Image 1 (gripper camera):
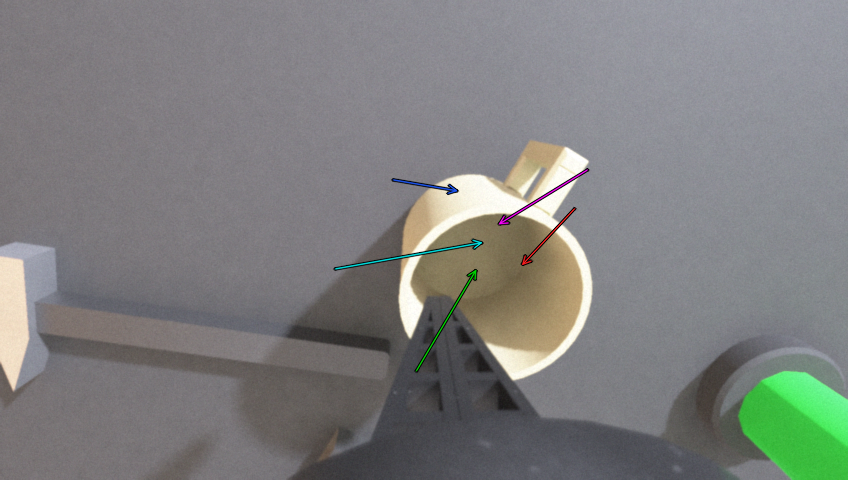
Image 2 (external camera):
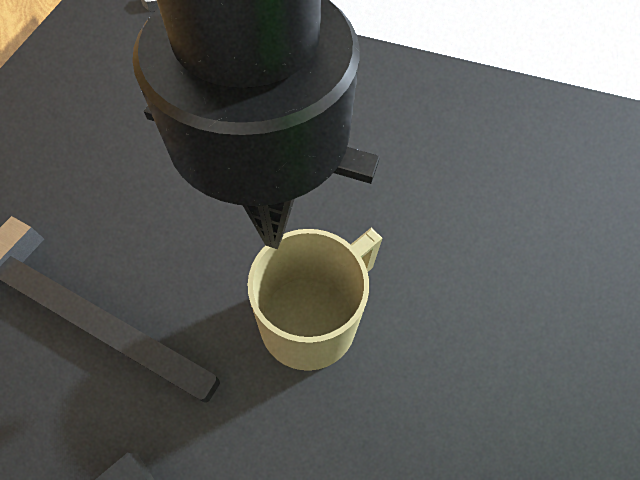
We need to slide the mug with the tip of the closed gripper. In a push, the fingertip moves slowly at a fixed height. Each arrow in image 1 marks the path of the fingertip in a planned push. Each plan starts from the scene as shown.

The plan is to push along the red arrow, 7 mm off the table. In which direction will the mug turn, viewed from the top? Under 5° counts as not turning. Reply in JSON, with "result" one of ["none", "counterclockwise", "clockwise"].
{"result": "clockwise"}

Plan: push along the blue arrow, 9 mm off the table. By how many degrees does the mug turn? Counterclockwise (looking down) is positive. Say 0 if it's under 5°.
-27
